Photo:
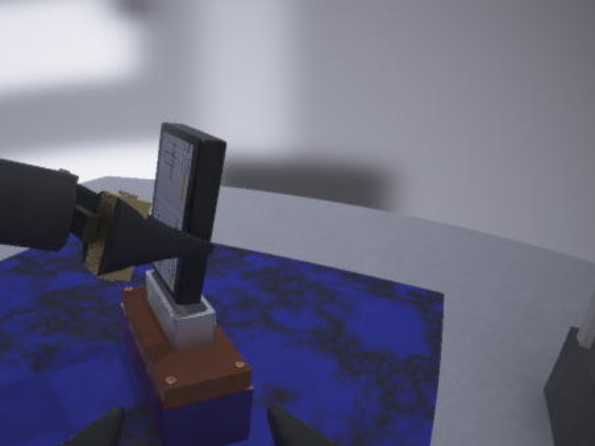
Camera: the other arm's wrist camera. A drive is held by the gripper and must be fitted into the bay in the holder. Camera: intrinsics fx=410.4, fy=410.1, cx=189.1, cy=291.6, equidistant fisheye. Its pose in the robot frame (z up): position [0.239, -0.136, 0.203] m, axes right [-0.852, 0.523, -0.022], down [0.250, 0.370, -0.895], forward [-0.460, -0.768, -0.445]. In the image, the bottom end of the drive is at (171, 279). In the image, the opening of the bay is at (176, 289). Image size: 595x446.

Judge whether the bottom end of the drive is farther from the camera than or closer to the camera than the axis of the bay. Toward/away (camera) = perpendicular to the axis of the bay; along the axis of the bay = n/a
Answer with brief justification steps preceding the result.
Leading end at (171, 279), bay at (176, 289)
Gap along the axis ≈ 5.6 mm
Pushed straight in, it lands at (171, 287)
Its miss has a component of 2.2 px farther from the camera
Scale that way ≈ 0.64 px/mm
Offset = 2.2 / 0.64 = 3.4 mm
Final answer: Farther
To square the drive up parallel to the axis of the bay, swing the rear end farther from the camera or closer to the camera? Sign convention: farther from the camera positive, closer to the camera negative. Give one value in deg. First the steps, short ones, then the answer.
If it were straight, the drive would be seen about 65° from end-on
It's seen about 62° from end-on
Its rear end leans 65 - 62 = 3° closer to the camera, so its leading end points farther from the camera
Final answer: +3
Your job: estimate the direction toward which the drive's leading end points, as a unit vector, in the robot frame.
[0.11, -0.12, -0.99]
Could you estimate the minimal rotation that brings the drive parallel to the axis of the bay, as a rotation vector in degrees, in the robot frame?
[7, 6, 0]
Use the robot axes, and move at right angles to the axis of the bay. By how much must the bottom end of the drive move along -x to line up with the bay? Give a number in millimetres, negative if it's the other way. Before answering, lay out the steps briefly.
Move right ≈ 3.5 mm, along [-0.88, 0.48, 0.00]
Move farther from the camera ≈ -3.5 mm, along [-0.48, -0.88, 0.00]
x: 3.5 × -0.88 + -3.5 × -0.48 = -1.4 mm
Final answer: +1.4
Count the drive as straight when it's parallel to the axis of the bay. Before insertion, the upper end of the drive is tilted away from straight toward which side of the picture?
Right
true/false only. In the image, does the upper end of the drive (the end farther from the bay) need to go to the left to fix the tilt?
true
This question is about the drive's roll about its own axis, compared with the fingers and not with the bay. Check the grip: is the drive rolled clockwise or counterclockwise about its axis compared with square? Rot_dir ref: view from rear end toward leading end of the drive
Clockwise
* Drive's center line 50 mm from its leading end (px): (180, 209)
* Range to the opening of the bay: 27.6 cm
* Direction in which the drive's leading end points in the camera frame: [-0.13, 0.87, 0.48]
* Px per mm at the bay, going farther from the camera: 0.7
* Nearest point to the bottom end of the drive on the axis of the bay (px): (176, 281)
